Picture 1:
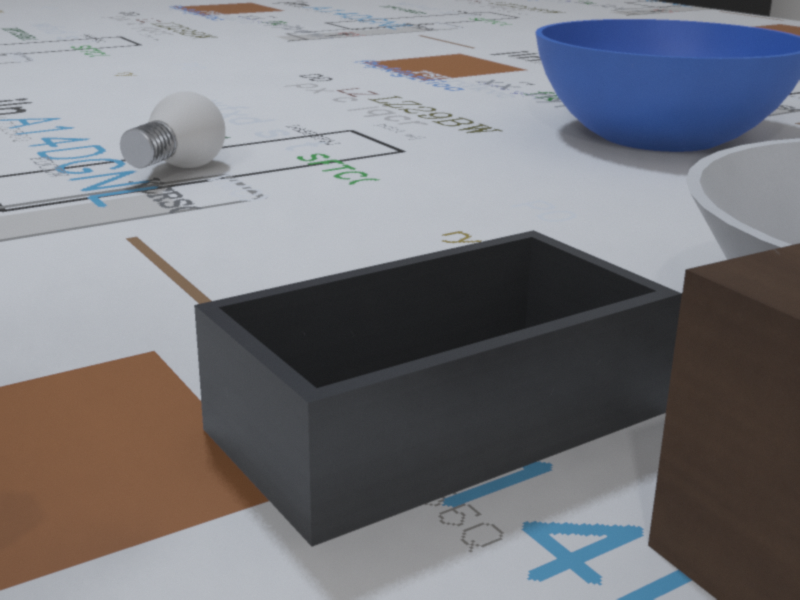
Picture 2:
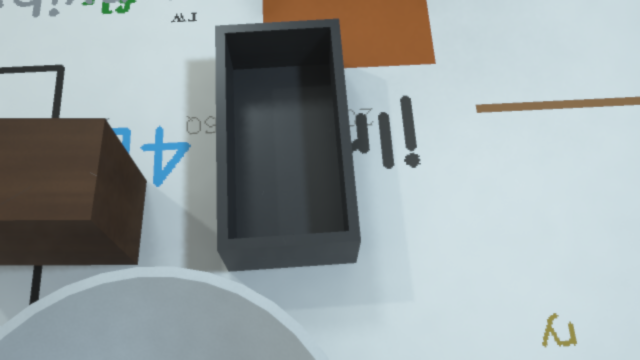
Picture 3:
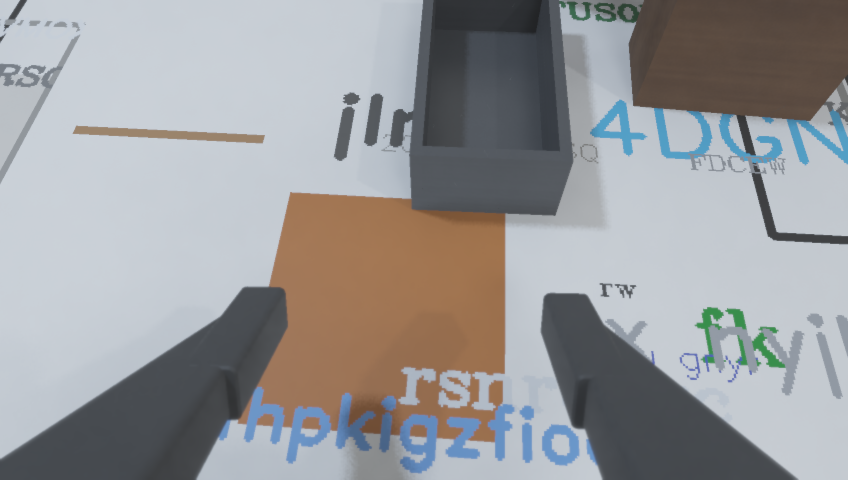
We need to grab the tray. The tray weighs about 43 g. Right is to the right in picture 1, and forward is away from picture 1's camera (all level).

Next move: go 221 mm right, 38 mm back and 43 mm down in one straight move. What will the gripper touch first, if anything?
The tray
